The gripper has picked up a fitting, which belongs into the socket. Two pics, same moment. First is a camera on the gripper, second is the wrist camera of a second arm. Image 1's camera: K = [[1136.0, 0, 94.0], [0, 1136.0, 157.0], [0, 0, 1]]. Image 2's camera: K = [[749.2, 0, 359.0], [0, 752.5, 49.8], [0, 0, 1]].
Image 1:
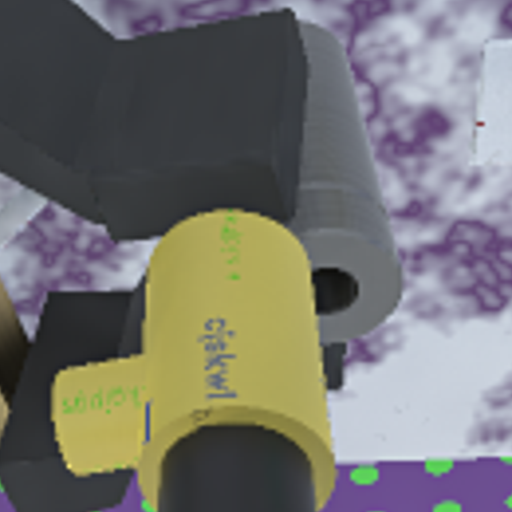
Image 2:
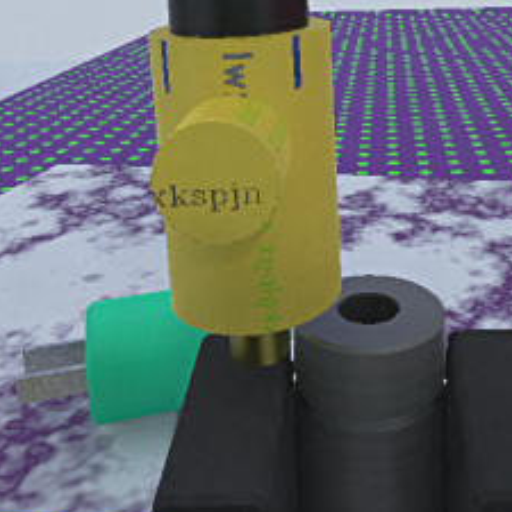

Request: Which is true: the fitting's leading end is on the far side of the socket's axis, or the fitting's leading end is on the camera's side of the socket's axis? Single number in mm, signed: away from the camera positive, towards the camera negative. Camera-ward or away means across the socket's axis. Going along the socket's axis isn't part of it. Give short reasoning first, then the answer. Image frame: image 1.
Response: Image 1: tip at (226, 236), socket at (326, 291)
Image 2: tip at (261, 349), socket at (368, 307)
Let g be the gap along the axis, d the offset away from image 1's camera, and s the offset to the right in image 1
s ≈ -8.4 mm
In image 1 it looks -6.1 mm out along the axis: 0.67 g + 0.74 d + 0.04 s = -6.1
In image 2 it looks -3.2 mm out along the axis: 0.88 g - 0.06 d + 0.47 s = -3.2
Solving: g = 0.3 mm, d = -8.1 mm
=> -8.1
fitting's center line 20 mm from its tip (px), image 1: (232, 399)
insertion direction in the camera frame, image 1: [0.05, -0.57, 0.82]
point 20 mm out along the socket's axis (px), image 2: (365, 97)
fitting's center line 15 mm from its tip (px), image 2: (250, 178)
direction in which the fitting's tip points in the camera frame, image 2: [0.04, 0.98, 0.17]
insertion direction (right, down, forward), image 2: [0.02, 0.99, 0.16]
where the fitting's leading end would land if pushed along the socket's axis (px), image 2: (261, 352)
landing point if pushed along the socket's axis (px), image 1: (226, 234)
